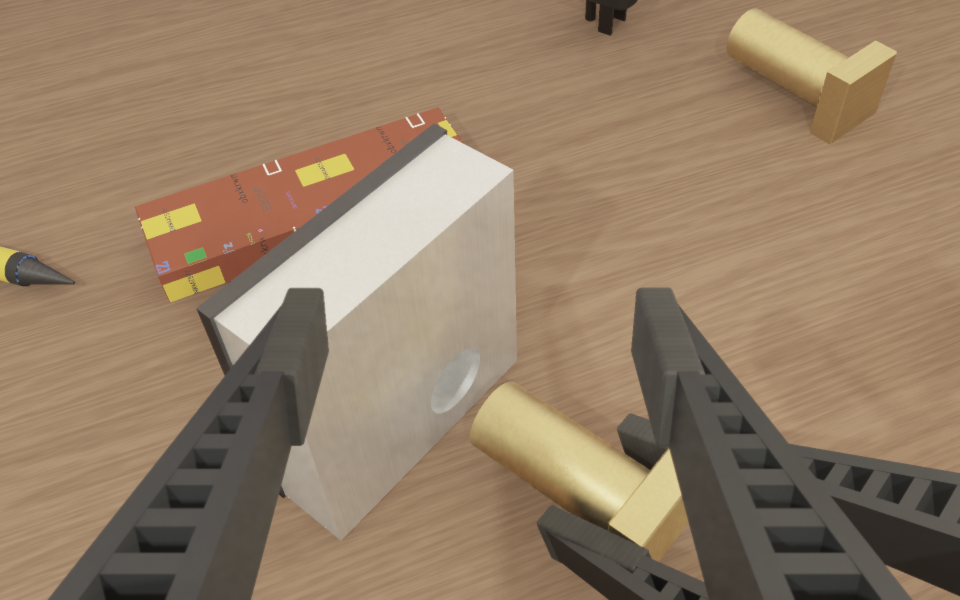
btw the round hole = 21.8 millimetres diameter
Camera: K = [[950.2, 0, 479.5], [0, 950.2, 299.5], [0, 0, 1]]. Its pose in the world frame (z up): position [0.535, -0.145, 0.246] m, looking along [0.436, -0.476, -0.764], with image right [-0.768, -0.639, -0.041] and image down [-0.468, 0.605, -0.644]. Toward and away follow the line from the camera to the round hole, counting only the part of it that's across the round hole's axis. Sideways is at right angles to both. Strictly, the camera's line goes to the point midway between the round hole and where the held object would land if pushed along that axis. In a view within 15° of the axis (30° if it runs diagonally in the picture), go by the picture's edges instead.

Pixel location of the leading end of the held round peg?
(493, 413)

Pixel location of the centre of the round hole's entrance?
(456, 381)

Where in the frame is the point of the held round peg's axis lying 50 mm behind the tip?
(642, 513)

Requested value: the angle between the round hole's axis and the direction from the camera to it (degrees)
66 deg

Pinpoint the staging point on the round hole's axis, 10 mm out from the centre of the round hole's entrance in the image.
(482, 398)

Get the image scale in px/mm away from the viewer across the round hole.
1.4

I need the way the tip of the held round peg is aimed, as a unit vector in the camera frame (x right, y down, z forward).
[-0.77, -0.47, 0.44]

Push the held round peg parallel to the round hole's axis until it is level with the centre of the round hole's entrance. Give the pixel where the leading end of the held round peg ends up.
(453, 387)

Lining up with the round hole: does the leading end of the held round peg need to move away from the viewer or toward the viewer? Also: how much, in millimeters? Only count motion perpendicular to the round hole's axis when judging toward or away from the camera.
toward, 1.0 mm

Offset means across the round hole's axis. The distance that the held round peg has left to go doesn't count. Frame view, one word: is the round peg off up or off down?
down

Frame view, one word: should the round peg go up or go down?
up

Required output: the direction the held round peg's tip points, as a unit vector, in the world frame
[1.00, 0.00, 0.00]

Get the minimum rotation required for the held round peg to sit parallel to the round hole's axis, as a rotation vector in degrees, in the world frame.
[0, 0, 0]

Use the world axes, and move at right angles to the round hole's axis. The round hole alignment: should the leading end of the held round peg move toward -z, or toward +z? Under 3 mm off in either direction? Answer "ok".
ok

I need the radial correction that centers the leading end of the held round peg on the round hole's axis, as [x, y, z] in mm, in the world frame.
[0.0, -1.1, 1.6]
